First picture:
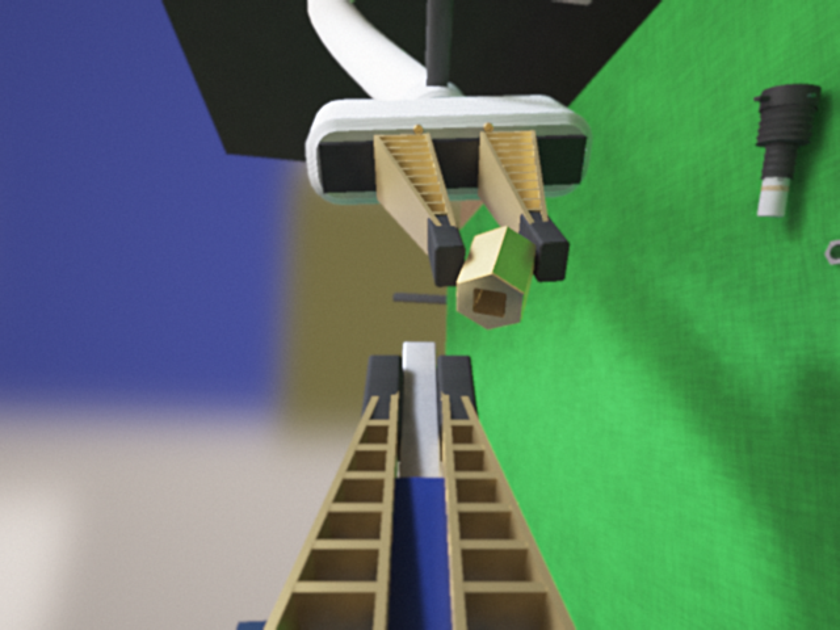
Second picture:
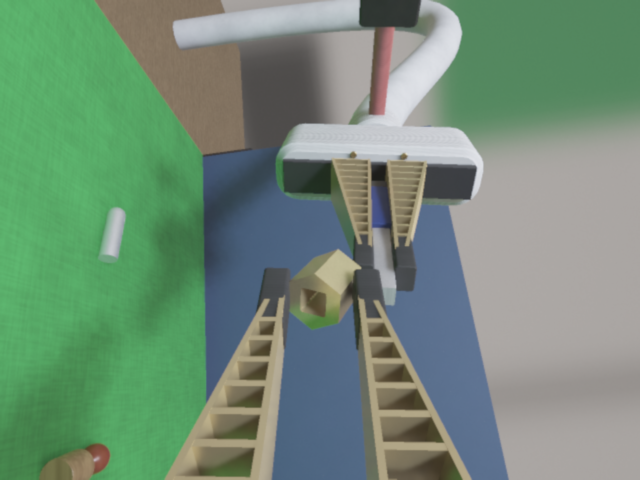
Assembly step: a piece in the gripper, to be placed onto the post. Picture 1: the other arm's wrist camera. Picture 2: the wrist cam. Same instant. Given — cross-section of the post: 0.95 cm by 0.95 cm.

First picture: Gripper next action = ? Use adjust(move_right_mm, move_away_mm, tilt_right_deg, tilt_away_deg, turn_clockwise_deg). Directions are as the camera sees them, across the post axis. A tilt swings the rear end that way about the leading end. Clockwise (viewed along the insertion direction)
adjust(-22.1, 12.3, -18, 8, -1)
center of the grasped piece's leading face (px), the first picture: x=489, y=303
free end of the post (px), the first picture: x=420, y=355
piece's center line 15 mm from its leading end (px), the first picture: x=498, y=272
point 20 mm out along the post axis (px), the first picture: x=420, y=318
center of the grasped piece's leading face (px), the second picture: x=336, y=274
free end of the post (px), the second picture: x=384, y=296
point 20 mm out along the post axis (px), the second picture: x=386, y=328
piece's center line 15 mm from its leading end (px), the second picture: x=323, y=291
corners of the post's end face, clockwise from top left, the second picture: x=374, y=286, x=396, y=288, x=394, y=305, x=372, y=304
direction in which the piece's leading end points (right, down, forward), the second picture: [0.38, -0.33, 0.86]
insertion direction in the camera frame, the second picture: [0.09, -0.51, 0.85]
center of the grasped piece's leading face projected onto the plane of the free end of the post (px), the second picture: x=337, y=265
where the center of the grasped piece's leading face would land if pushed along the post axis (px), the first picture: x=491, y=315
